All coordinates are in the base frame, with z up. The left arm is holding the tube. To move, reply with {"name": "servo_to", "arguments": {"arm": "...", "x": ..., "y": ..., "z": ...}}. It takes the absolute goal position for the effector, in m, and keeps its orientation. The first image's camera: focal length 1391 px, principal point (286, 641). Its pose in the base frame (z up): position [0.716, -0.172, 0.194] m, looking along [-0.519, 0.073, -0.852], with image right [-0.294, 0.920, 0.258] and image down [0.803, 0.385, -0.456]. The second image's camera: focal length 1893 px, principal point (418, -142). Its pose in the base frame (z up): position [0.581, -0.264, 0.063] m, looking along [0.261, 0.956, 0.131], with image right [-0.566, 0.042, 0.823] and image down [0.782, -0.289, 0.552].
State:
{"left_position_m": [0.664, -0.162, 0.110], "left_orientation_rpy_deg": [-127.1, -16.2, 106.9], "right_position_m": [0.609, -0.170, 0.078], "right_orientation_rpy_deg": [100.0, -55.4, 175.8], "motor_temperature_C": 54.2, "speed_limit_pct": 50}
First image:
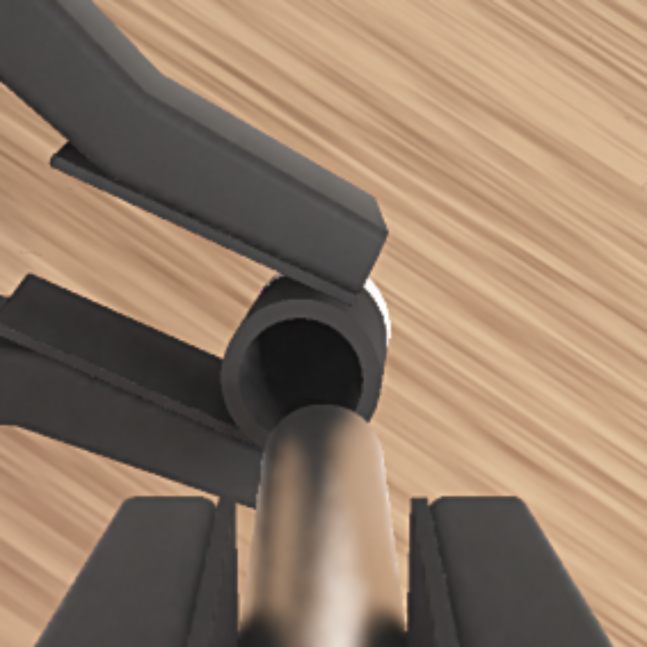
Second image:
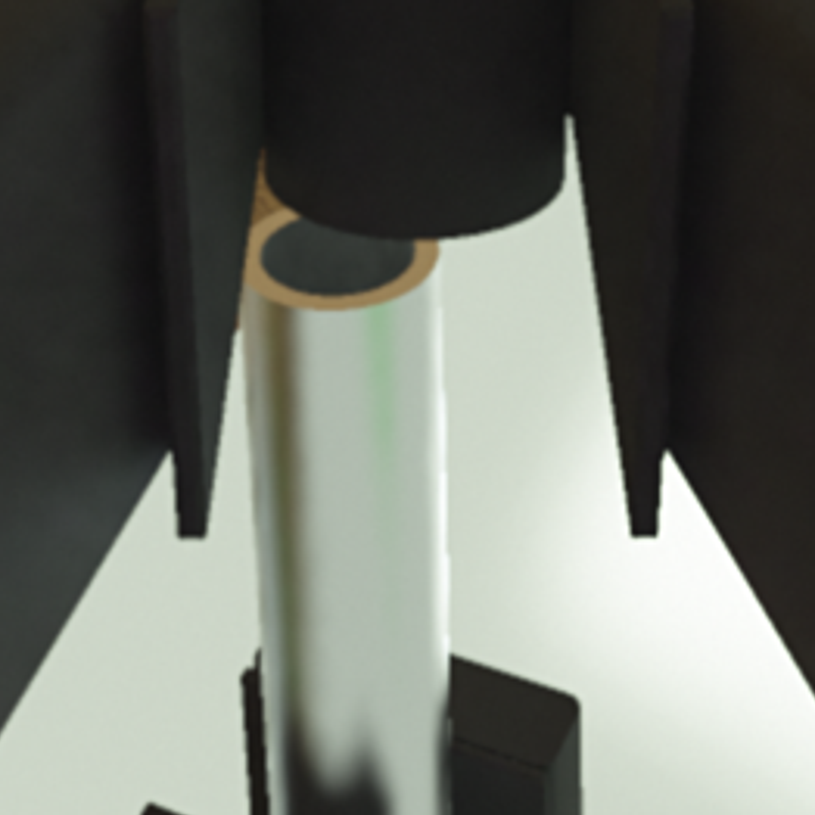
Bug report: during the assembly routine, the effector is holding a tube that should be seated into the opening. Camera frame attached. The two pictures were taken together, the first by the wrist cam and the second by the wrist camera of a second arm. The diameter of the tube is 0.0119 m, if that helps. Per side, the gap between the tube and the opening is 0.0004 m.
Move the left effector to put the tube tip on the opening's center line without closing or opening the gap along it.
{"name": "servo_to", "arguments": {"arm": "left", "x": 0.661, "y": -0.167, "z": 0.114}}
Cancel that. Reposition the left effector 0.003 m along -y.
{"name": "servo_to", "arguments": {"arm": "left", "x": 0.664, "y": -0.165, "z": 0.110}}
